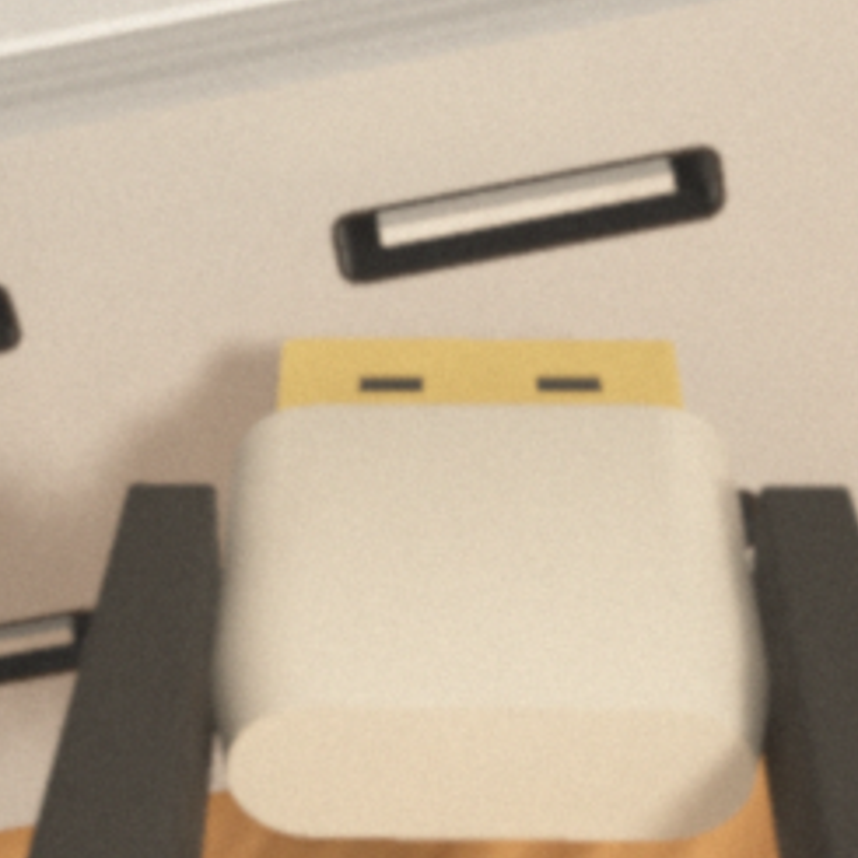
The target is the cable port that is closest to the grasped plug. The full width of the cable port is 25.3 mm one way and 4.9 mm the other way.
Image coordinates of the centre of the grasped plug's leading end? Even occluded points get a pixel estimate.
[477, 364]

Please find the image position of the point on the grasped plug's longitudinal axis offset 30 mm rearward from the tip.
[487, 681]

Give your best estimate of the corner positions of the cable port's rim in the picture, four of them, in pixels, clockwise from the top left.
[335, 220], [713, 148], [720, 211], [348, 281]

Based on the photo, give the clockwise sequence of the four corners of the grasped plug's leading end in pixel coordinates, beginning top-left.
[281, 336], [675, 336], [672, 392], [283, 391]

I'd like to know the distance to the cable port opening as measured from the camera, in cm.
16.7 cm

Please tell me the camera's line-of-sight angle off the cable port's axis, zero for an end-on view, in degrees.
32 deg

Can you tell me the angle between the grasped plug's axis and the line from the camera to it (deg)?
34 deg

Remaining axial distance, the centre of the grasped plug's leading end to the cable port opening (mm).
12 mm

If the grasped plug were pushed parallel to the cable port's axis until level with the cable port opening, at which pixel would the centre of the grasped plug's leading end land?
[456, 261]

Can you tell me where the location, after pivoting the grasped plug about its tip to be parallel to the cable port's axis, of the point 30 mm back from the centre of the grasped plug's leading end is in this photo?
[541, 678]

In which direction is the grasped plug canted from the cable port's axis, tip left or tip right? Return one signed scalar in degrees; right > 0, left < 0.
5

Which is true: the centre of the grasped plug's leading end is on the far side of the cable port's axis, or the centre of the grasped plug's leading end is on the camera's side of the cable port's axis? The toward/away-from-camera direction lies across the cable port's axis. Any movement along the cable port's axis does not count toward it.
far side

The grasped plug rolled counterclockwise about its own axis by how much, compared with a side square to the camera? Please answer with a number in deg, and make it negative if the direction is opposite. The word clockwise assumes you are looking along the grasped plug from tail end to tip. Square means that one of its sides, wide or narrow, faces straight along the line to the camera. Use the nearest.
-2

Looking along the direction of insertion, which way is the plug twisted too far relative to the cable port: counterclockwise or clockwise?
clockwise

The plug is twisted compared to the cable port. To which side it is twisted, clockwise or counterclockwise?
Clockwise
